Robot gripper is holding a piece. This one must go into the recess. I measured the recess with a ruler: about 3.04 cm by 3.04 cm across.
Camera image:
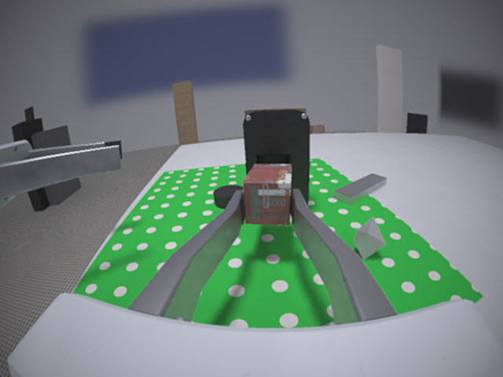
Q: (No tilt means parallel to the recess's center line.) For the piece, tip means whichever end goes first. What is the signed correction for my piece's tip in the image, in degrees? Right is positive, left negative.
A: -5°

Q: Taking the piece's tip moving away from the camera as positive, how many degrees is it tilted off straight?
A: 3°

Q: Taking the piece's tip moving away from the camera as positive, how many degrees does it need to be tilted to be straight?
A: -3°
